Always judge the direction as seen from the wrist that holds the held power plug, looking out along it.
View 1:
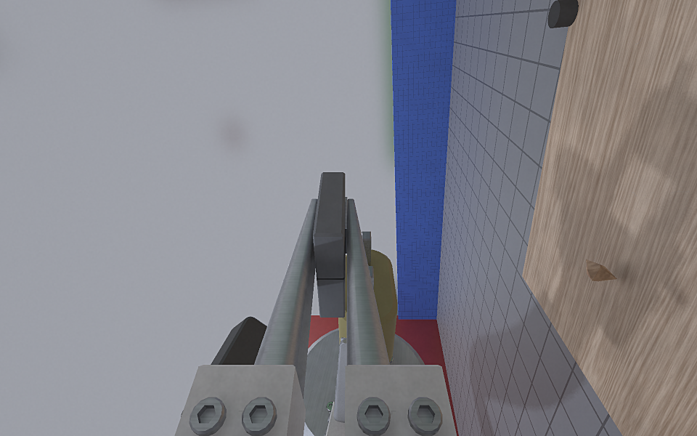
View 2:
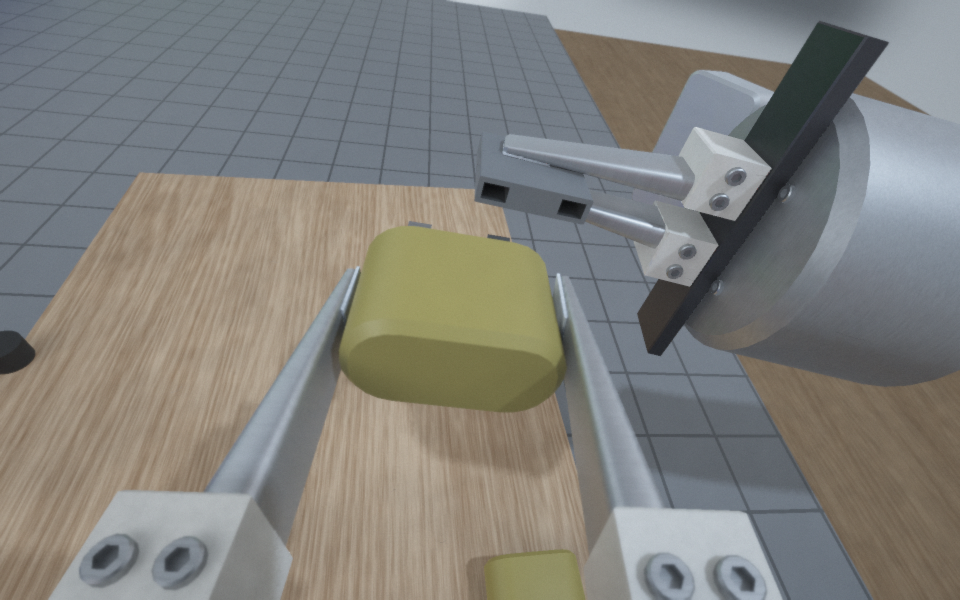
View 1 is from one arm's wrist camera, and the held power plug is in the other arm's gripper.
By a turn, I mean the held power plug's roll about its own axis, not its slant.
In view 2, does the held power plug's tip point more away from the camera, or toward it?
Away
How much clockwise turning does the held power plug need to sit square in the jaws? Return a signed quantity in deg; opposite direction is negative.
-10
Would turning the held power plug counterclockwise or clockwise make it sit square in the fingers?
Counterclockwise
